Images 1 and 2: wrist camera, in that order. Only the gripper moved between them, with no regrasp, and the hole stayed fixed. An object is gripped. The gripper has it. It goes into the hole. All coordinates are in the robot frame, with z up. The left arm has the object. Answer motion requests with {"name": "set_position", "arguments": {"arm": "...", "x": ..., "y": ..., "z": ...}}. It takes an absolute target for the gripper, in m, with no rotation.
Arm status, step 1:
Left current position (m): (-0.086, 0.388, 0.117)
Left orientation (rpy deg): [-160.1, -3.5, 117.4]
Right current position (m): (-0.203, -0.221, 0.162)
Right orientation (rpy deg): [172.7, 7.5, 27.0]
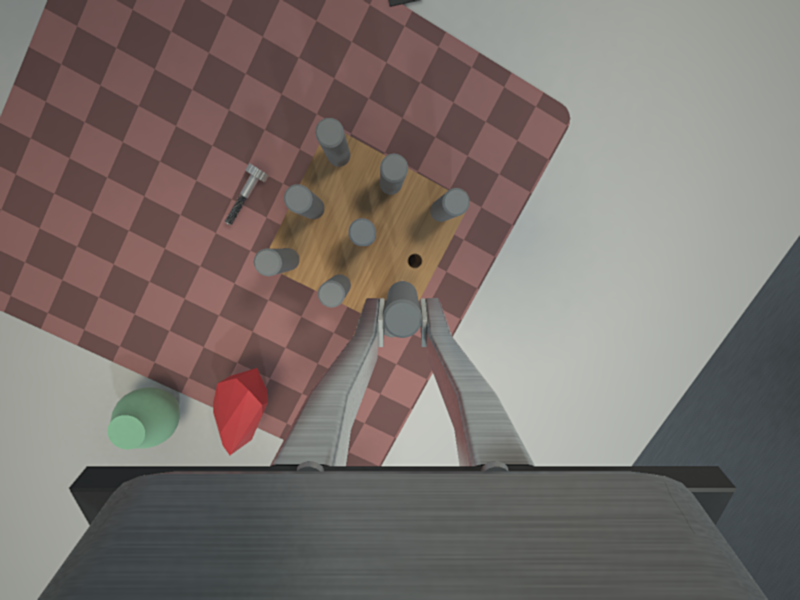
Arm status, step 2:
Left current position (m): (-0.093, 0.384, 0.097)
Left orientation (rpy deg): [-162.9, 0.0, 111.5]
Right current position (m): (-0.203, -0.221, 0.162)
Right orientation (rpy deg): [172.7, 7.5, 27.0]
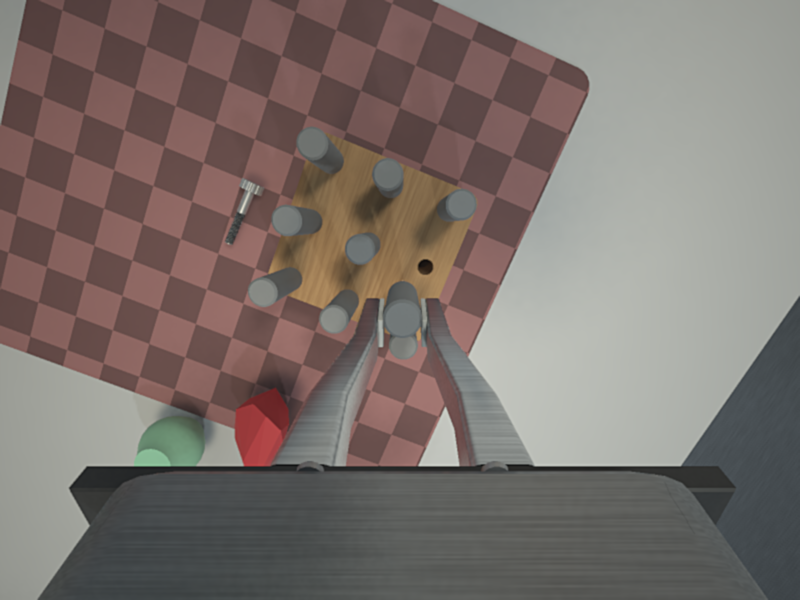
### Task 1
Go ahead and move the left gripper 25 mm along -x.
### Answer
{"name": "set_position", "arguments": {"arm": "left", "x": -0.118, "y": 0.384, "z": 0.097}}
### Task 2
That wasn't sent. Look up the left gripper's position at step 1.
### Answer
(-0.086, 0.388, 0.117)
